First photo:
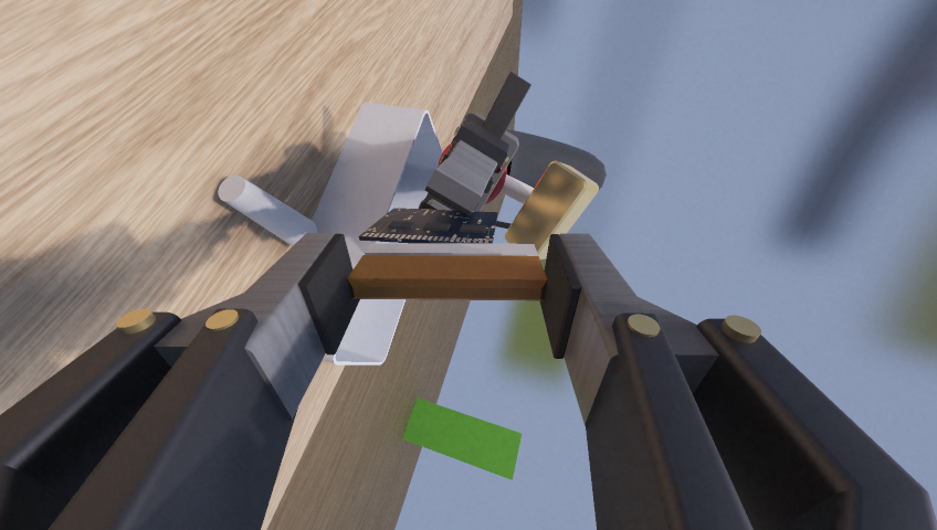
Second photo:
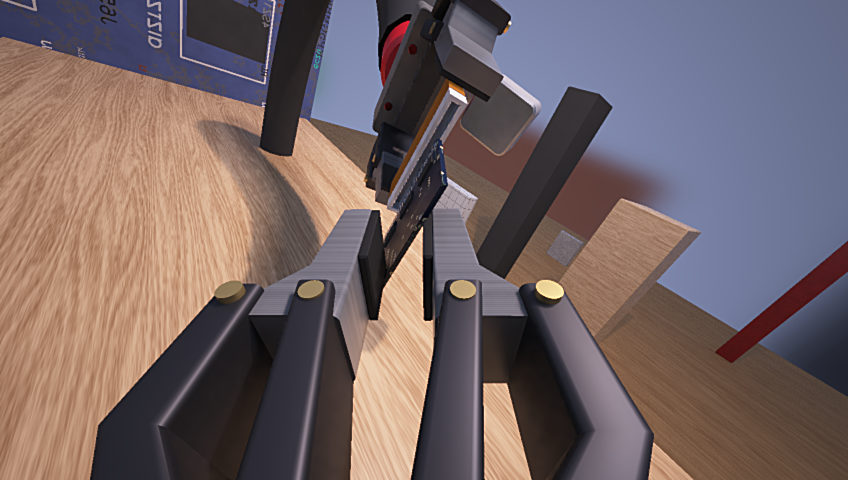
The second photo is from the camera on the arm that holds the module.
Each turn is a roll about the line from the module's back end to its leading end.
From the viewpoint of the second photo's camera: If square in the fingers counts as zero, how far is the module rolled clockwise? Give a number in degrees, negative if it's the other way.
+29
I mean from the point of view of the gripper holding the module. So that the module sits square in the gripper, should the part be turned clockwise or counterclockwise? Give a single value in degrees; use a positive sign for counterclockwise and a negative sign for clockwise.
+29
